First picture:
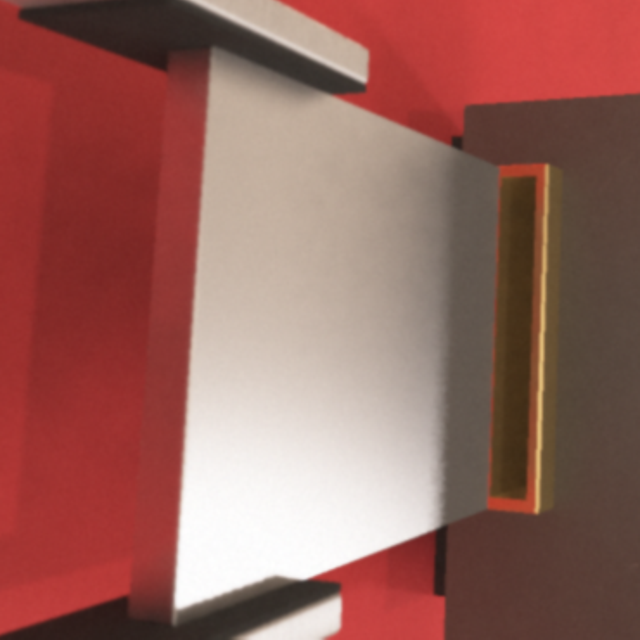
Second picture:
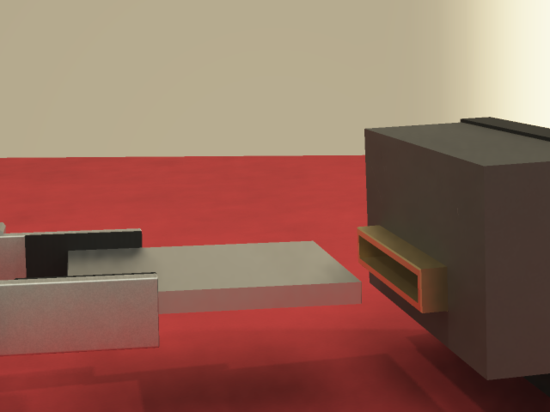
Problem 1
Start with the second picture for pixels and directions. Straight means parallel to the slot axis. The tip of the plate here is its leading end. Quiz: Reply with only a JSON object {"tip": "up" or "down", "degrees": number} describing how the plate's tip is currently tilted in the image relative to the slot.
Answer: {"tip": "down", "degrees": 2}
